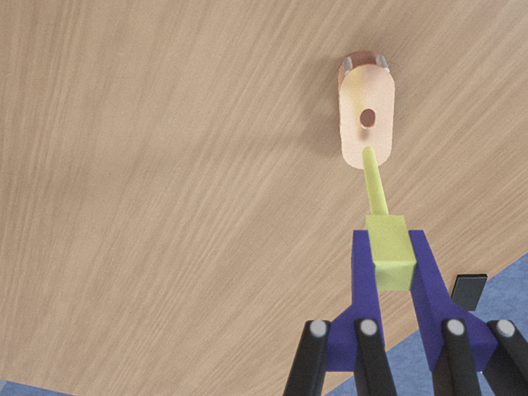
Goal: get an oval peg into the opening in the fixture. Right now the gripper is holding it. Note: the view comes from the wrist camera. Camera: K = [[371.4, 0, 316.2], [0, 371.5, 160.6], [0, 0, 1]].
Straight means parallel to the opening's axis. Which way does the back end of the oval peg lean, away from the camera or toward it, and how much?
Toward the camera, 4 degrees.
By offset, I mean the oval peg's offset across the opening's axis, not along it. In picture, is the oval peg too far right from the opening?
No
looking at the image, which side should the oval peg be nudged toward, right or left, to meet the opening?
right
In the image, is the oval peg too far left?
Yes
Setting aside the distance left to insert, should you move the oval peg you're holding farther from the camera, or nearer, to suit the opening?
Nearer
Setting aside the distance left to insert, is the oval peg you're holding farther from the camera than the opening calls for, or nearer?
Farther
